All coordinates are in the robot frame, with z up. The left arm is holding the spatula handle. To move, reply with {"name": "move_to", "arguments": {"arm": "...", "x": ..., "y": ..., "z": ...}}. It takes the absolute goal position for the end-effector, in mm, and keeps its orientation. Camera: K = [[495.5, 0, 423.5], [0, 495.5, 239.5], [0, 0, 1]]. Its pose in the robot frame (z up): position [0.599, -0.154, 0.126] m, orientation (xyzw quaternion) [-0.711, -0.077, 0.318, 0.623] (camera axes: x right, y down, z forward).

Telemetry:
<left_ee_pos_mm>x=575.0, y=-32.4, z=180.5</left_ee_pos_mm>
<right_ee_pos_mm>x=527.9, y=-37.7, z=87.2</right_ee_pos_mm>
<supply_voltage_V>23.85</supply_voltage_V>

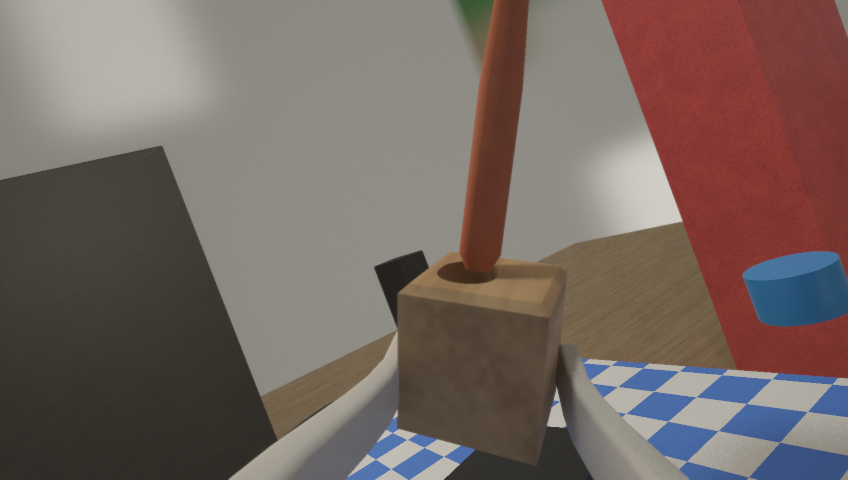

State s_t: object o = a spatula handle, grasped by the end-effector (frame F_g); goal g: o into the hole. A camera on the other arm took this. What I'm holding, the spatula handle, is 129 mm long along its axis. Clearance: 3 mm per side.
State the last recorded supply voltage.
23.85 V
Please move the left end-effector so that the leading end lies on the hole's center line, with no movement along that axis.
{"name": "move_to", "arguments": {"arm": "left", "x": 573.3, "y": -33.9, "z": 181.3}}
